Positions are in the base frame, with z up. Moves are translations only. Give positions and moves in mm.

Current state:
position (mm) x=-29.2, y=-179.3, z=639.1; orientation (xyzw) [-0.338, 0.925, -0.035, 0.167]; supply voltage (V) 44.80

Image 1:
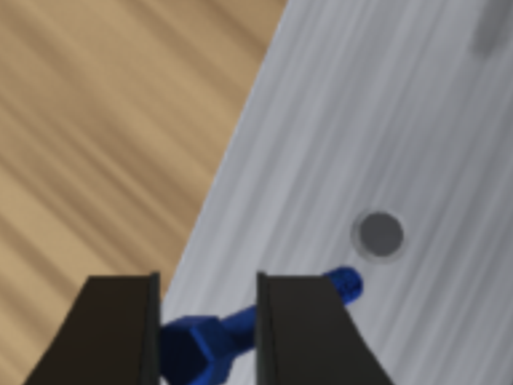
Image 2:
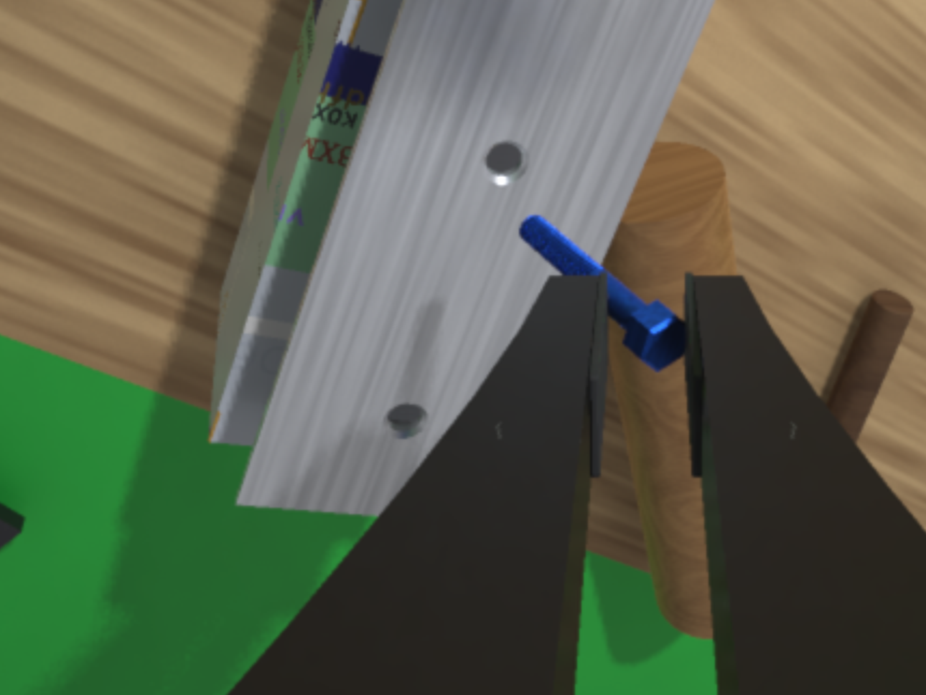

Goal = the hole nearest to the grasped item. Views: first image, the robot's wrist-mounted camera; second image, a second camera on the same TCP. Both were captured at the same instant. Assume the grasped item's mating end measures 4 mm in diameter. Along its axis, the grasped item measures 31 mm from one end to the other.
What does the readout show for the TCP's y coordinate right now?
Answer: -179.3
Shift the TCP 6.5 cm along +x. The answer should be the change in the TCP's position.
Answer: x=65.0, y=0.0, z=0.0
